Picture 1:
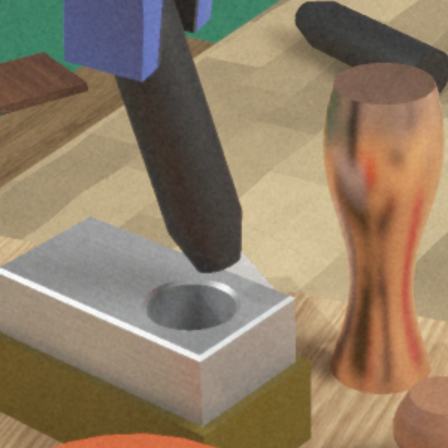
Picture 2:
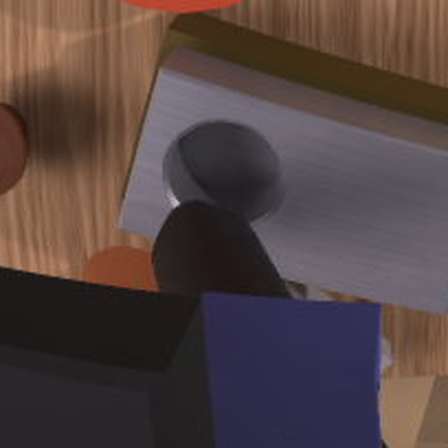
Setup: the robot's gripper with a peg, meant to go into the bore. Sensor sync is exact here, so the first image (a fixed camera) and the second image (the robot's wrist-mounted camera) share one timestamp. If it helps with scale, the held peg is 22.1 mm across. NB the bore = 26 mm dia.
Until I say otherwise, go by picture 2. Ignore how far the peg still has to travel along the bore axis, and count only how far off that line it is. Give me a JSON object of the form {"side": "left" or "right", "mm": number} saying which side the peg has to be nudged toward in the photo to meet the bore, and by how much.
{"side": "right", "mm": 3}
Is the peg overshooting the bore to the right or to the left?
left
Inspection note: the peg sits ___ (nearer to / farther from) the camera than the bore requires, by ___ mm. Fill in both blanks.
Farther from, 9 mm
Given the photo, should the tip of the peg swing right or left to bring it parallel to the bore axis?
Right
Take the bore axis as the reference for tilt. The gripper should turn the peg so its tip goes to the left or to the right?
So the tip goes to the right.
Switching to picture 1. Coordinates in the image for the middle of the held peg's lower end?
[218, 262]
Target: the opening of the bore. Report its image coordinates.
[191, 304]
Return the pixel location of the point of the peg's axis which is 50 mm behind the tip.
[165, 102]
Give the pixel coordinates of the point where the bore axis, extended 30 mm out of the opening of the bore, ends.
[187, 211]
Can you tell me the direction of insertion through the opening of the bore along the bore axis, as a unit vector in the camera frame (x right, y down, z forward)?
[0.05, 0.89, 0.45]
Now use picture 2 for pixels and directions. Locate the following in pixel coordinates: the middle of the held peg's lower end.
[194, 228]
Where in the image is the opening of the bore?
[224, 177]
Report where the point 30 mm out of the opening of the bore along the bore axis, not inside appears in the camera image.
[209, 237]
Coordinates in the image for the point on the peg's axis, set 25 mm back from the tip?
[218, 284]
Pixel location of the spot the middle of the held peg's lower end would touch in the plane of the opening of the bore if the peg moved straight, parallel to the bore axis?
[201, 207]
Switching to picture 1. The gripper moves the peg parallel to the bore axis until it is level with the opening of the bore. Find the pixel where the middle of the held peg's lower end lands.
[219, 294]
